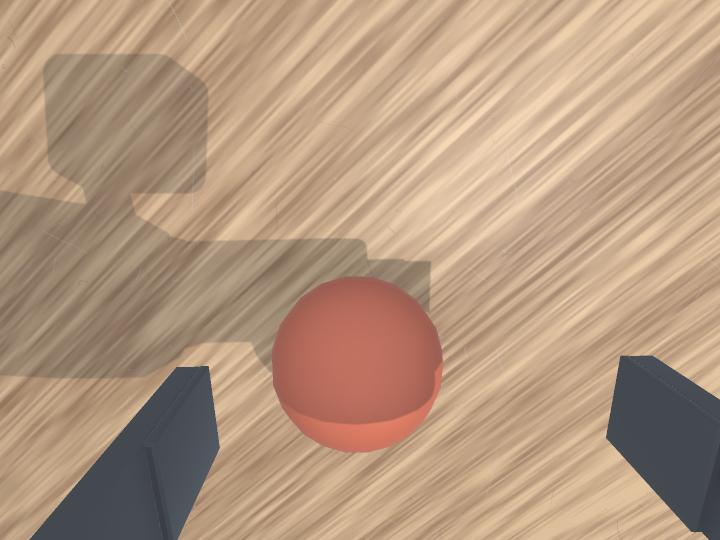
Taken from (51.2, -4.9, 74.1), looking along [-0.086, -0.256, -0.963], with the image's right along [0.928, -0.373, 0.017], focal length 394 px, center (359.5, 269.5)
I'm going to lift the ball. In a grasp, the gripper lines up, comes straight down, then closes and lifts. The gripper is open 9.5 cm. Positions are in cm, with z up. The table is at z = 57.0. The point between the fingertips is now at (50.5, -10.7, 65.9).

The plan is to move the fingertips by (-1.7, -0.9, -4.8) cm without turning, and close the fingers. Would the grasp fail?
No.

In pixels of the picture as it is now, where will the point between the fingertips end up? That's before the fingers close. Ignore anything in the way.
(358, 359)

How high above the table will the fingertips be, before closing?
4.1 cm
